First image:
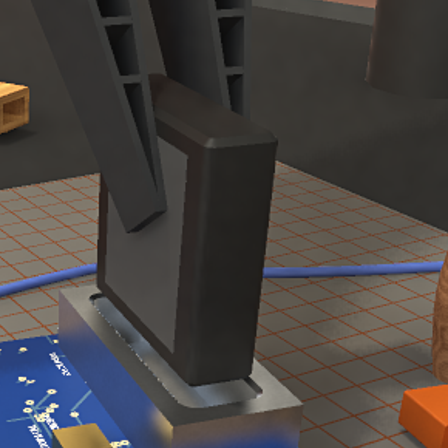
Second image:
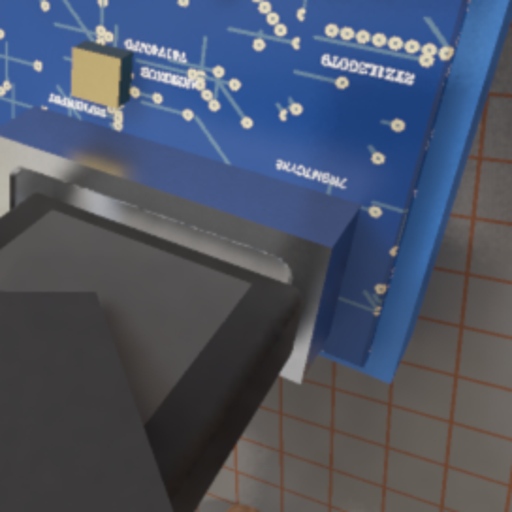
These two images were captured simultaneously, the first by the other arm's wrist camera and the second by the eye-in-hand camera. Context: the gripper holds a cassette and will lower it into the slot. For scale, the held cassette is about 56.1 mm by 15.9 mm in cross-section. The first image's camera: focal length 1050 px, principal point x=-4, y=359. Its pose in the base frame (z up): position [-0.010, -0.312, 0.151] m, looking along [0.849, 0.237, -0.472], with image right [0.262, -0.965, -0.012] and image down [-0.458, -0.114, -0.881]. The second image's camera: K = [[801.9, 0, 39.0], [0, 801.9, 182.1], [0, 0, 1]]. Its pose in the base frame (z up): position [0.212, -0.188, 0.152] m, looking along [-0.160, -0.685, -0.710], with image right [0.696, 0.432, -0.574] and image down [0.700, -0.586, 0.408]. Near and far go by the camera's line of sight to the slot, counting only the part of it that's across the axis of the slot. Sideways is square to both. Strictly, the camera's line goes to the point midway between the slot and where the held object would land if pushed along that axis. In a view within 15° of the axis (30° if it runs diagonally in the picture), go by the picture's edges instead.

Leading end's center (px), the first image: x=167, y=330
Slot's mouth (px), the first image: x=168, y=340
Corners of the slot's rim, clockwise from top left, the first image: x=89, y=295, x=153, y=287, x=263, y=394, x=187, y=407
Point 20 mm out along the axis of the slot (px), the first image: x=174, y=261
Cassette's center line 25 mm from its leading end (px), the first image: x=174, y=230
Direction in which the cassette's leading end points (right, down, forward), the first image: [0.01, 0.88, 0.47]
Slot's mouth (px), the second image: x=134, y=250
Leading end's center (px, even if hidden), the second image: x=154, y=266
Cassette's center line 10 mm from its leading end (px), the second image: x=128, y=293
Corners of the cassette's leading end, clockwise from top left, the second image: x=39, y=194, x=299, y=289, x=286, y=348, x=38, y=248
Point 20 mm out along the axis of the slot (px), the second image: x=77, y=304
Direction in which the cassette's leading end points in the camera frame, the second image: [0.57, -0.41, 0.71]
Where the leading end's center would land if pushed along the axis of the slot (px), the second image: x=155, y=266
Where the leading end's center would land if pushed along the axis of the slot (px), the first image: x=167, y=331

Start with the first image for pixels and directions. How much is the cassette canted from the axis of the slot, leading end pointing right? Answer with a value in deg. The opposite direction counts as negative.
0.2

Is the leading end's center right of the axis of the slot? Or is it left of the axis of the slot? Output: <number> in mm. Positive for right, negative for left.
0

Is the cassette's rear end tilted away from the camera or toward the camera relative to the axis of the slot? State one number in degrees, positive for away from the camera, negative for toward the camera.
0.2

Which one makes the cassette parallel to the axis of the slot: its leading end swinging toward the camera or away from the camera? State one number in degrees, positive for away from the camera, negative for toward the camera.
0.2

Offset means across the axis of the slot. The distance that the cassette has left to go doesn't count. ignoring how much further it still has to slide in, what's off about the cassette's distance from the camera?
it's too far

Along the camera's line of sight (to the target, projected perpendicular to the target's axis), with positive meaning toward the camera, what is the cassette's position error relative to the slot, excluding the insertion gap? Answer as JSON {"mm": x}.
{"mm": -5}
